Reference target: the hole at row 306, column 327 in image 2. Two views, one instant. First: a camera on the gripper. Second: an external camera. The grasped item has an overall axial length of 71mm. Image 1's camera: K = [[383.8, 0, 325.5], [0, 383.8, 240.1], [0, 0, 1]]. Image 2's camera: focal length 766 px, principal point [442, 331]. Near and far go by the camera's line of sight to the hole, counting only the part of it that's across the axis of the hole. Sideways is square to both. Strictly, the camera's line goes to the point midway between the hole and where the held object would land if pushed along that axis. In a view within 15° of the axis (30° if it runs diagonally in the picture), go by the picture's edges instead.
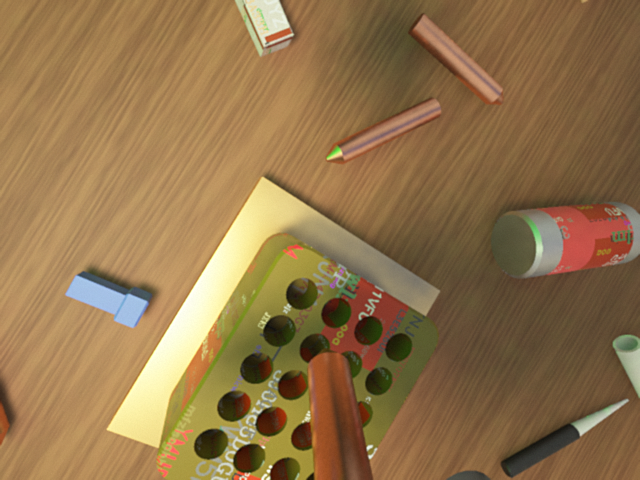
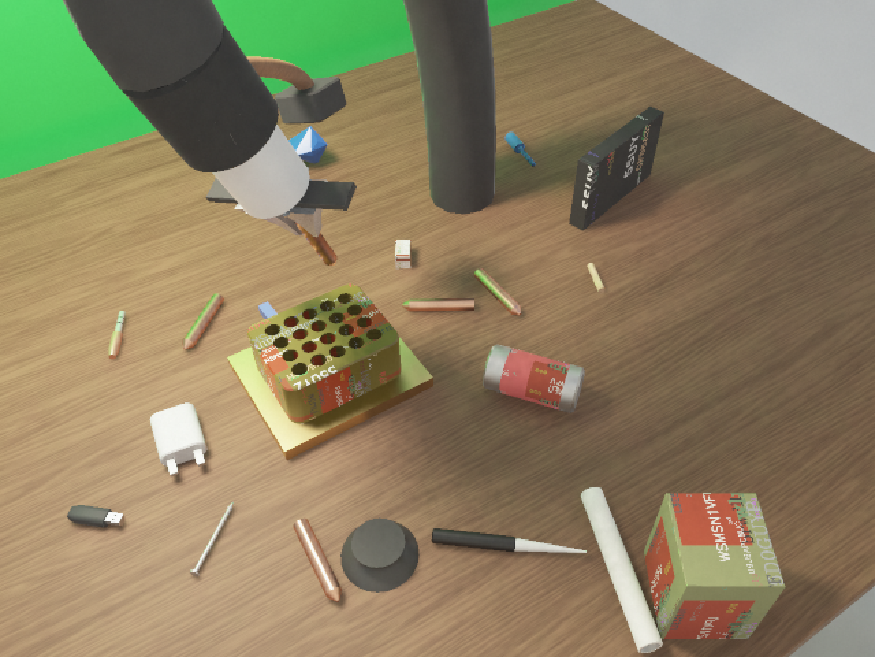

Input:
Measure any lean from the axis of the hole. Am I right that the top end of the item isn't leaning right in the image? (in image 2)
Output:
Yes
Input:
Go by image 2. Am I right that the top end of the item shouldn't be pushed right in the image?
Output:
No
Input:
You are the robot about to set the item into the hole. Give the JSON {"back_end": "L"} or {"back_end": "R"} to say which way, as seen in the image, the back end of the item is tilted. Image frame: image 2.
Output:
{"back_end": "L"}
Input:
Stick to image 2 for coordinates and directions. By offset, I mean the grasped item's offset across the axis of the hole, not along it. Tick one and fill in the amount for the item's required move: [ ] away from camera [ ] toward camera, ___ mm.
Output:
Toward camera, 3 mm
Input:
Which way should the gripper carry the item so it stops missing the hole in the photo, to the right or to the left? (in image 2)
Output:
It should carry it to the left.
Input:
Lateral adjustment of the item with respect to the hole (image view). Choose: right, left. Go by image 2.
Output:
Left
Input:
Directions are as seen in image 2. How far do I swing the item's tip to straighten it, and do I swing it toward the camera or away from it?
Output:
8.6°, toward the camera
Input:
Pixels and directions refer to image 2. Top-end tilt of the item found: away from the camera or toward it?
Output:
The top end is tilted 8.6° toward the camera.
